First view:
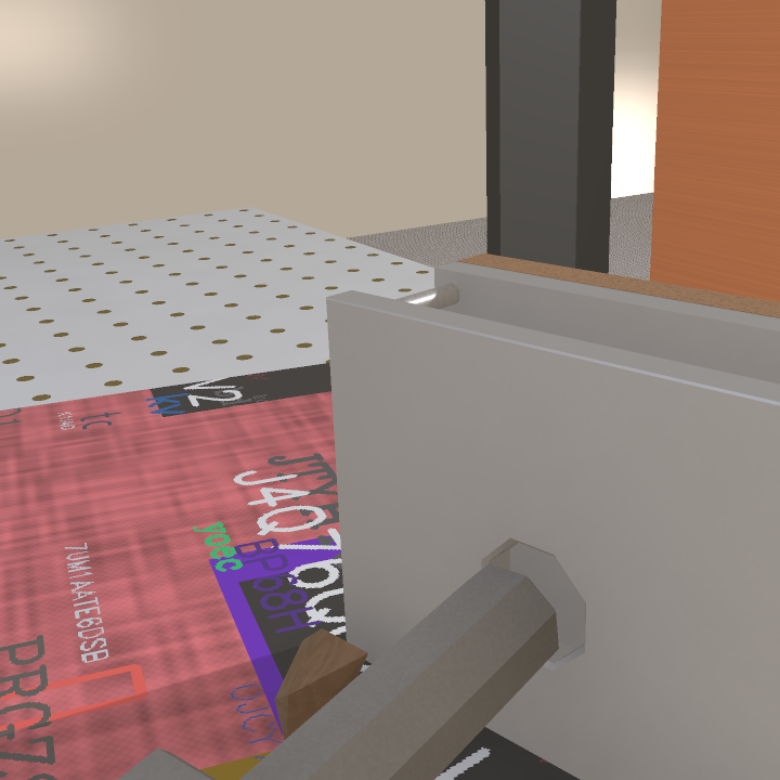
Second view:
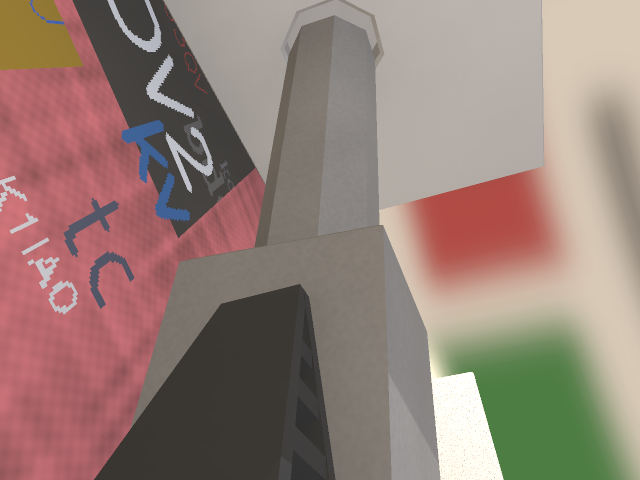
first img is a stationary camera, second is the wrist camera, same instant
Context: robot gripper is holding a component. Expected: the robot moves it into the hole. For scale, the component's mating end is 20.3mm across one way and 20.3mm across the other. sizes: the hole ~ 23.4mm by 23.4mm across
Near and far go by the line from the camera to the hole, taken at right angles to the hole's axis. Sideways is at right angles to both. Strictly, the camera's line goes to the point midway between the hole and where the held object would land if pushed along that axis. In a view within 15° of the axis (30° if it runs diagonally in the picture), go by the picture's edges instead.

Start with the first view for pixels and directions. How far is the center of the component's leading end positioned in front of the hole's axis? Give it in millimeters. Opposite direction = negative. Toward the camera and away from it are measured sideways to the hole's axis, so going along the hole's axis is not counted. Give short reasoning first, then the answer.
The first view: tip at (515, 610), hole at (531, 604)
The second view: tip at (332, 54), hole at (332, 51)
Let g be the gap along the axis, d the offset away from the first view's camera, and s the offset downward in the first view
s ≈ -0.6 mm
In the first view it looks 3.3 mm out along the axis: 0.74 g + 0.68 d = 3.3
In the second view it looks 0.7 mm out along the axis: 0.4 g - 0.5 d + 0.77 s = 0.7
Solving: g = 3.8 mm, d = 0.7 mm
Answer: -0.7

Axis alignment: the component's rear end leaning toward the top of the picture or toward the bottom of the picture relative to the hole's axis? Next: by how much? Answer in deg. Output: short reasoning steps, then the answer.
Tip at (515, 610)
50 mm back along its center line: (343, 775)
If it were straight, that would be at (319, 734)
The difference has a component of 47.4 px toward the bottom of the picture
At about 6.42 px/mm, that's 47.4 / 6.42 = 7.4 mm
Its rear end leans asin(7.4 / 50) = 9° that way, so its tip points toward the top of the picture
Answer: down, 9°

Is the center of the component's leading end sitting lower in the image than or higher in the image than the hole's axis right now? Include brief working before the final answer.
Tip at (515, 610), hole at (531, 604)
Gap along the axis ≈ 3.9 mm
Pushed straight in, it lands at (527, 602)
Its miss has a component of 3.4 px toward the top of the picture
Scale that way ≈ 5.28 px/mm
Offset = 3.4 / 5.28 = 0.6 mm
Answer: higher
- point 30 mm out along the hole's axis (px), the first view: (425, 671)
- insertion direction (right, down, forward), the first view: [0.70, -0.26, 0.66]
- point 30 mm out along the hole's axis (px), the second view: (338, 110)
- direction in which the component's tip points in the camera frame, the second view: [0.06, -0.78, 0.62]
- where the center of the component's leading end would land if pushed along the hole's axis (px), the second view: (331, 48)

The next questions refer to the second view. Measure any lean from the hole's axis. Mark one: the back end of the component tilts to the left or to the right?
left

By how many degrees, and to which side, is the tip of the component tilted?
5° to the right
